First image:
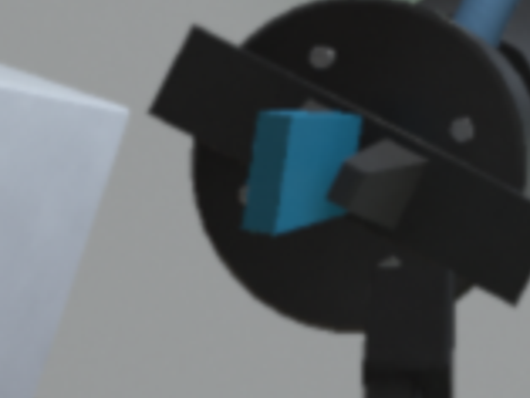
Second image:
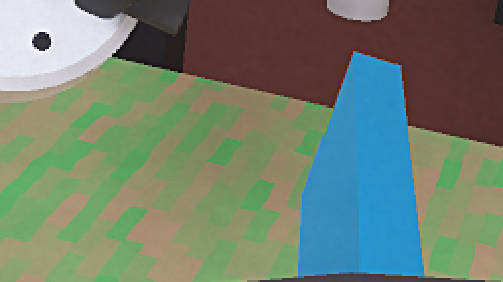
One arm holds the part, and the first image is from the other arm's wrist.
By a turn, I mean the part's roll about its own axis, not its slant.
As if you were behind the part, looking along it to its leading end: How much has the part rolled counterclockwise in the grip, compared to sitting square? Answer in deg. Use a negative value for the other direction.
-19.3
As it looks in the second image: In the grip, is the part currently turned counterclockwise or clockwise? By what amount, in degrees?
Clockwise, 19.3°
